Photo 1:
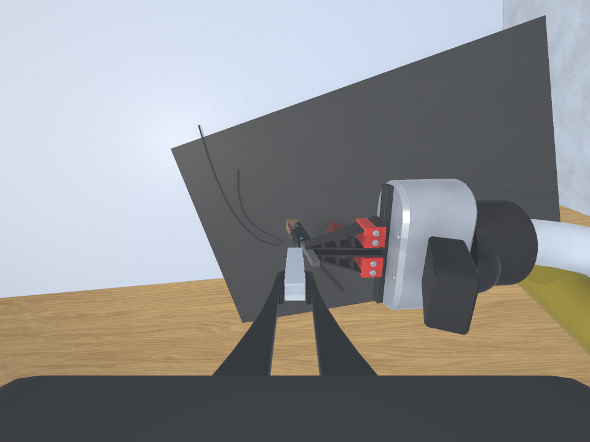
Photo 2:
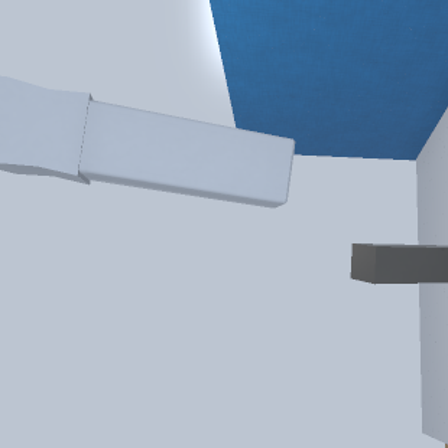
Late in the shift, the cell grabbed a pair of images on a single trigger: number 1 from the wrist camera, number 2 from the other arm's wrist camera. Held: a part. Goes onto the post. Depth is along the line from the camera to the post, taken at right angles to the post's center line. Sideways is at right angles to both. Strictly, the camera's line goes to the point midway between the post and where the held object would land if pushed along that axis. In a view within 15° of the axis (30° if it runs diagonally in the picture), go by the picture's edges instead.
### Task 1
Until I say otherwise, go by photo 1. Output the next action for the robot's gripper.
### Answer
Tilt the part's rear end 7° to the right and 11° further from the camera, pivoting on its leading end. Roll it 3° clockwise, as seen from its rear end. Shift the part 9.7 mm to the right and 17.9 mm further from the camera. Then guide it straight on.
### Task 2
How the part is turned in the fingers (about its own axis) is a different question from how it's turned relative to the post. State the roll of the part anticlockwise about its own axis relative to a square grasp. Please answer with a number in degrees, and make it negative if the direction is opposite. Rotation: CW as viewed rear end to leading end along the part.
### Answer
0
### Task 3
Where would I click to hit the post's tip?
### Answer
[316, 263]
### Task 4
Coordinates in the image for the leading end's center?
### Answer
[294, 253]
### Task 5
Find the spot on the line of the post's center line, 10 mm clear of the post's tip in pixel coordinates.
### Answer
[319, 270]
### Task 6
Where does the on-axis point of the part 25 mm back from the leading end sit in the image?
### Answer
[294, 266]
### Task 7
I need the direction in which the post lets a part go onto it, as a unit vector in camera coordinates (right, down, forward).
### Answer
[-0.20, -0.31, 0.93]
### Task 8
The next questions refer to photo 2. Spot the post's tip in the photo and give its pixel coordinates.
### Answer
[362, 263]
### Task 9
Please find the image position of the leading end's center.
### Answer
[285, 175]
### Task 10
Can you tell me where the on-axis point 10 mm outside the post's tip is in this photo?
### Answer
[281, 262]
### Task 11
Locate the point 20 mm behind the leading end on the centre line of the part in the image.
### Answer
[126, 148]
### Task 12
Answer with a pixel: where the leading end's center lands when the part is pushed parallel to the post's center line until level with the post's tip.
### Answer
[307, 177]
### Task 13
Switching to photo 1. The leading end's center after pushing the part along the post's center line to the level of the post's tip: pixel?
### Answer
[294, 251]
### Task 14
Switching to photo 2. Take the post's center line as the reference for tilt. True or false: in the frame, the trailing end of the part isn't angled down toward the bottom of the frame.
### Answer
True
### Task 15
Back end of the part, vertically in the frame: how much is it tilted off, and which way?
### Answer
6°, up
